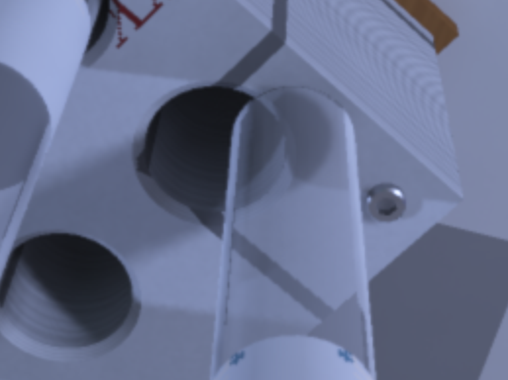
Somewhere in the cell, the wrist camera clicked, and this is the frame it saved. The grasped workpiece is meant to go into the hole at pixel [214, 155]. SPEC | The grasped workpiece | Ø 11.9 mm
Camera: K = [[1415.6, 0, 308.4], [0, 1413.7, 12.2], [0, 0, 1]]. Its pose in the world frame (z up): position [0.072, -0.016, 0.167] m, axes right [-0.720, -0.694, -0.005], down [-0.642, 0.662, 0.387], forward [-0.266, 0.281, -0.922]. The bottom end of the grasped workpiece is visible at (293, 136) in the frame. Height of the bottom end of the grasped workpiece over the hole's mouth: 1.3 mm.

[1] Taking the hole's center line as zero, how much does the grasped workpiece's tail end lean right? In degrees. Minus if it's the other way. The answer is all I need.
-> 1

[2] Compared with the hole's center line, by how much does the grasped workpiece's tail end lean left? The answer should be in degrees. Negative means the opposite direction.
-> -1

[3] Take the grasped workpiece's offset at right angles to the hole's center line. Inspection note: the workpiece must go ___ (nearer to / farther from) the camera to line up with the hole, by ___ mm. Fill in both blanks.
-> Farther from, 3.5 mm

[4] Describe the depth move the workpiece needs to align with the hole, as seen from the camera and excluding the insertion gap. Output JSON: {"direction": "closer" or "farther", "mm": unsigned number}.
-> {"direction": "farther", "mm": 3.5}

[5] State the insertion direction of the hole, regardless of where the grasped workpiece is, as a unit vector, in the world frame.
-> [0.00, 0.00, -1.00]

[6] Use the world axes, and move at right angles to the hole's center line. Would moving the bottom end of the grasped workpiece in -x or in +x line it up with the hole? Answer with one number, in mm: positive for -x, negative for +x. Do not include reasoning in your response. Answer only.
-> -3.7

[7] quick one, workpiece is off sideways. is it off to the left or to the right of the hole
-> to the right

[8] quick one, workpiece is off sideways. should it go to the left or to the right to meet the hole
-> to the left

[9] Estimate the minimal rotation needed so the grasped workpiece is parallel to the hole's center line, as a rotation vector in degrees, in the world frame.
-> [-1, 0, 0]

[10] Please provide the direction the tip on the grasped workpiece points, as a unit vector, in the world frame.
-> [0.00, 0.02, -1.00]

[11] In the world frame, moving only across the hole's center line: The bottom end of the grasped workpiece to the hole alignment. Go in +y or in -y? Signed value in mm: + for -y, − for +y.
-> -7.4

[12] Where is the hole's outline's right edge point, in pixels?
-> (285, 161)

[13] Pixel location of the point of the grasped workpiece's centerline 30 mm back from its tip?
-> (293, 314)

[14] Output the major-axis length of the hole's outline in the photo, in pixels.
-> 144 px

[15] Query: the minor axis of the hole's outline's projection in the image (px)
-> 126 px

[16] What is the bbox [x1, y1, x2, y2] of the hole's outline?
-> [142, 91, 285, 216]

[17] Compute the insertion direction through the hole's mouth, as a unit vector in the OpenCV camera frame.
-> [0.00, -0.39, 0.92]

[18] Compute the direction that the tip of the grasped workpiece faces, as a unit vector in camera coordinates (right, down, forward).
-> [-0.01, -0.38, 0.93]

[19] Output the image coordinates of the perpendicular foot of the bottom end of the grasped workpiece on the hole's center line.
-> (213, 161)

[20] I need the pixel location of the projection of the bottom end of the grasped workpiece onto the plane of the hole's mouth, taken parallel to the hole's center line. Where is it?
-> (293, 130)

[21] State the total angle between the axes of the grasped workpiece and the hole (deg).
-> 1°
